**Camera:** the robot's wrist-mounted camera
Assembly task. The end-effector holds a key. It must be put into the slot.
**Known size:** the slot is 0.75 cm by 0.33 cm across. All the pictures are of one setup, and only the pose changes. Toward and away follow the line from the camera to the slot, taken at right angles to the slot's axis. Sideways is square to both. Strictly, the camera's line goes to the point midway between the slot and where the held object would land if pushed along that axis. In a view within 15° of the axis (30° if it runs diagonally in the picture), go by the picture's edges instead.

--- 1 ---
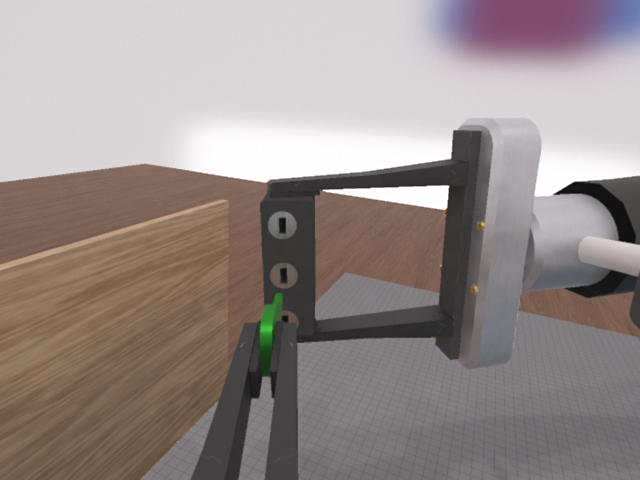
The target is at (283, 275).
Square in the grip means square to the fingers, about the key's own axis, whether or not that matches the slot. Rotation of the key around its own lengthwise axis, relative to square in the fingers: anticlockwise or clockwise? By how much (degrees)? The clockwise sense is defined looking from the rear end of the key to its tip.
0.0 degrees
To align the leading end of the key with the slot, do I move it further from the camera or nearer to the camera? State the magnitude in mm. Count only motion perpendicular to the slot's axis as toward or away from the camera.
0.0 mm
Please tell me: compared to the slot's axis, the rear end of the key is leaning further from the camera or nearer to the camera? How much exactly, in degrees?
0.0 degrees
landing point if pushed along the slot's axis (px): (283, 275)

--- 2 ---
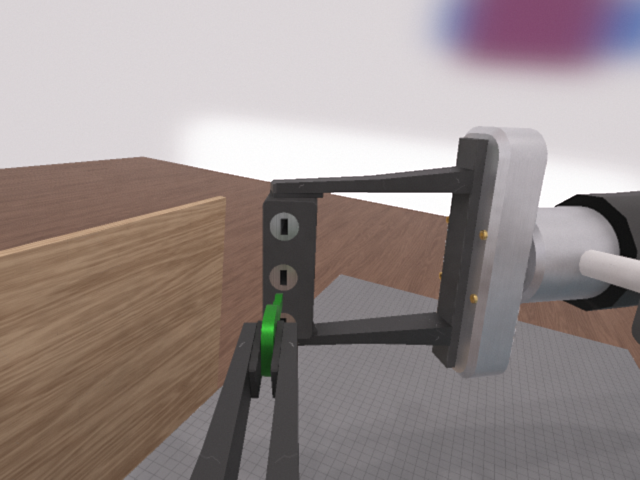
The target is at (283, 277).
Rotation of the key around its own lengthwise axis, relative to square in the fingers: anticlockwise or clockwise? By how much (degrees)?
2.4 degrees clockwise
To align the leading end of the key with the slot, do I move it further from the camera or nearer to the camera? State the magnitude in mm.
0.0 mm
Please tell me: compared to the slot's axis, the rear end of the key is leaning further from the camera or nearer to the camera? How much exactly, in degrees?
0.0 degrees
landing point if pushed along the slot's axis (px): (283, 277)

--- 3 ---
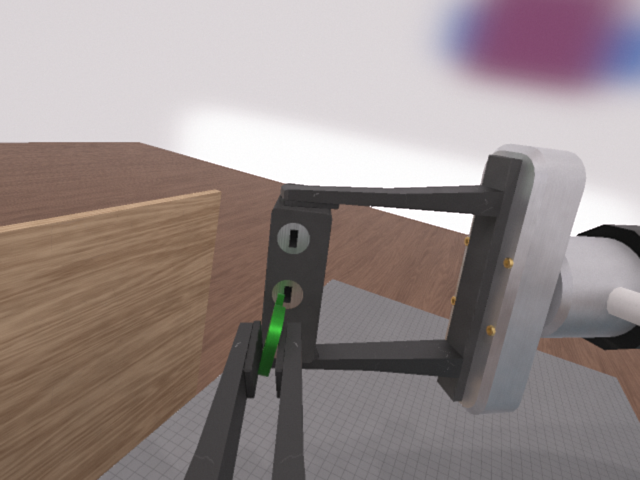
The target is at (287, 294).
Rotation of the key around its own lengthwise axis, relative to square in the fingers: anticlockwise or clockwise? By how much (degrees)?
15.7 degrees clockwise
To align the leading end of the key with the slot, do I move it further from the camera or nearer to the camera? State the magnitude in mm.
1.0 mm nearer
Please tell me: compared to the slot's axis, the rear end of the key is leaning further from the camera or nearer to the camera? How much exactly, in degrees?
0.0 degrees
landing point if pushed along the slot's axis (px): (280, 295)

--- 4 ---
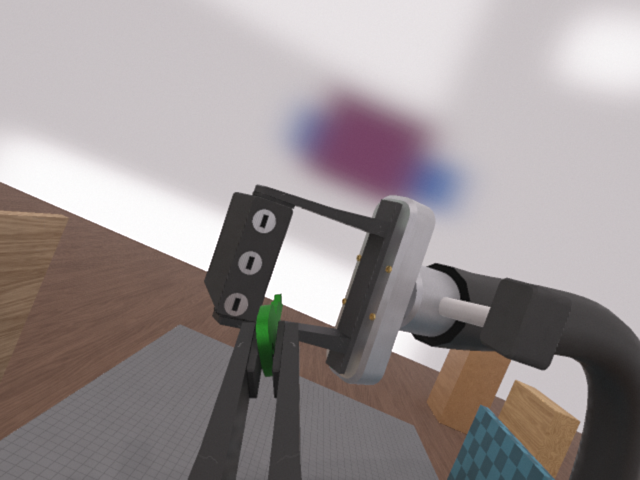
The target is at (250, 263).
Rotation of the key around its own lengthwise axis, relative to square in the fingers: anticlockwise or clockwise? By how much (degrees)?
7.3 degrees anticlockwise
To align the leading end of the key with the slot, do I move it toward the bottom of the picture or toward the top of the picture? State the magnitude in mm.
1.6 mm up
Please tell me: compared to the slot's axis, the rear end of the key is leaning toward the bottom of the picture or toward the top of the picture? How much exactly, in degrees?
7.4 degrees down
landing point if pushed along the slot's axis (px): (249, 265)

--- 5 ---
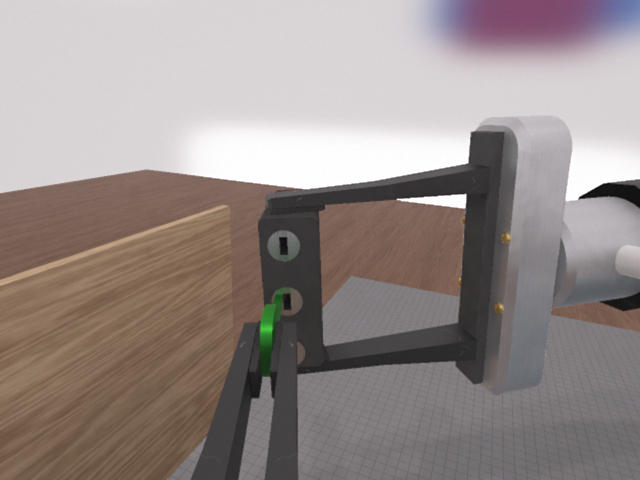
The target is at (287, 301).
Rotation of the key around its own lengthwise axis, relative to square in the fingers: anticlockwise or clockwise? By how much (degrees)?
0.0 degrees
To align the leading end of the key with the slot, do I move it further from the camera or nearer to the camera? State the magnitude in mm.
2.1 mm further
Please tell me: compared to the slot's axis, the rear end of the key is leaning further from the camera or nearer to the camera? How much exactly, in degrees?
0.0 degrees
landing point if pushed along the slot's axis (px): (279, 295)

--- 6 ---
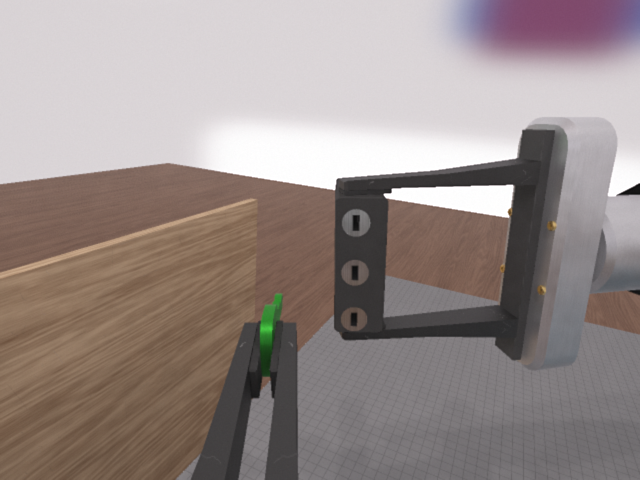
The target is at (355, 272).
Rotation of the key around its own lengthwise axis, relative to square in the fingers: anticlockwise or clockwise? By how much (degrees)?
0.0 degrees
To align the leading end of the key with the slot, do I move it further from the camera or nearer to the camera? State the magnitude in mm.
3.4 mm nearer
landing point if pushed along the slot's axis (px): (286, 272)

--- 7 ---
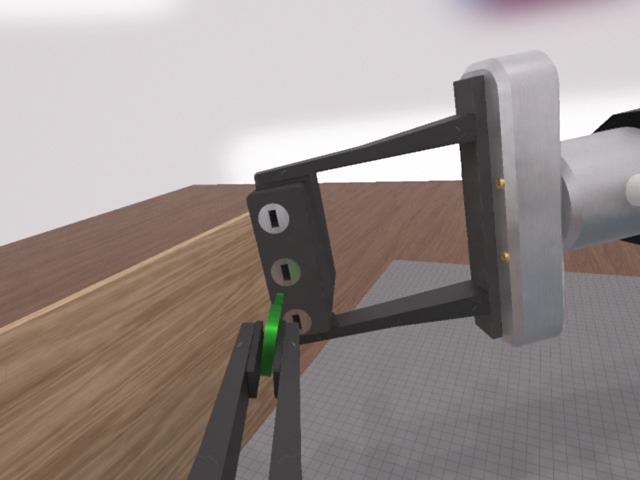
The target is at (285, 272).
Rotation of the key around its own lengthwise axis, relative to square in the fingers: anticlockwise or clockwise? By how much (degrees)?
8.8 degrees clockwise
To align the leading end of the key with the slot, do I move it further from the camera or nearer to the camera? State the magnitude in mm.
6.4 mm nearer
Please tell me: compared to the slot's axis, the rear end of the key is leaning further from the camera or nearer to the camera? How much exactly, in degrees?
2.6 degrees nearer
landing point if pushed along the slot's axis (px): (283, 286)

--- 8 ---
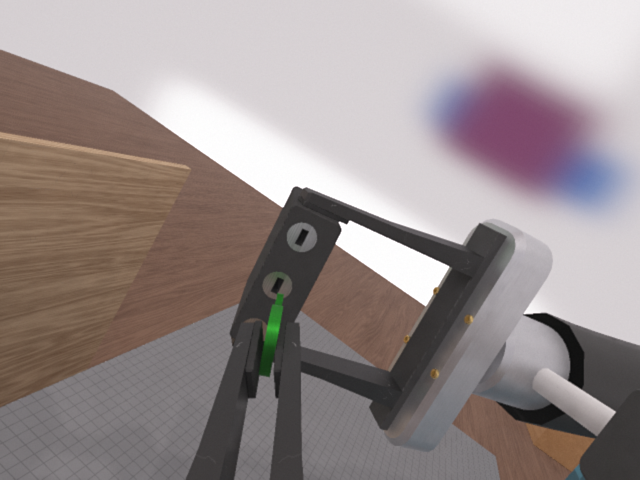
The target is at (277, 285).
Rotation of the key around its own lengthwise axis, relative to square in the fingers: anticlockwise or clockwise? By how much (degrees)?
11.5 degrees clockwise
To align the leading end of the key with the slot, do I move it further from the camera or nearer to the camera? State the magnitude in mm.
0.3 mm nearer
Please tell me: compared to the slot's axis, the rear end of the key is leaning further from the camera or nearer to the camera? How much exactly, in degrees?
2.2 degrees further
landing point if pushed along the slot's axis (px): (281, 286)
